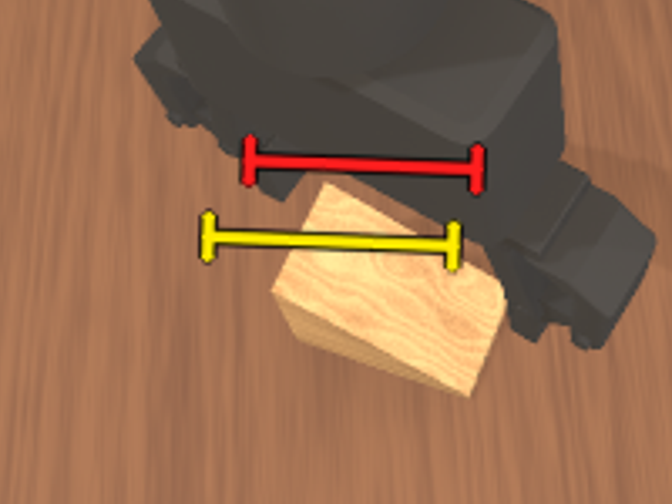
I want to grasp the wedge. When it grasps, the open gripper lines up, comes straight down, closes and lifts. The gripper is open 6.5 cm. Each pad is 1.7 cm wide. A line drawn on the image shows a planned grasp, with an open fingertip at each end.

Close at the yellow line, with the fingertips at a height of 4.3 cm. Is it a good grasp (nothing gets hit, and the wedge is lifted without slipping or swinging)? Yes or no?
No
